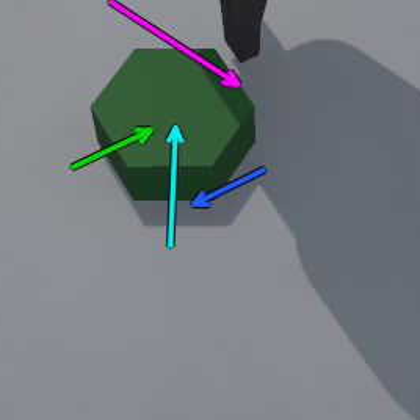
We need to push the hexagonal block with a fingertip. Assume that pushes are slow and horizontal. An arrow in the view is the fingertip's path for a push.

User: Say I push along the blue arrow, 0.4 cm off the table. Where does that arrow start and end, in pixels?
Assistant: From [263, 170] to [194, 204]

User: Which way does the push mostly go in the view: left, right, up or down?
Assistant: left

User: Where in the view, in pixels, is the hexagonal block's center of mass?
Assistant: [174, 124]

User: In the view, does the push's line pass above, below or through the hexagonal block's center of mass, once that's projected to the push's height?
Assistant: Below it

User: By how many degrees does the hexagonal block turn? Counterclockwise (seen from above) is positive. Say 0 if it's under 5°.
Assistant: -22
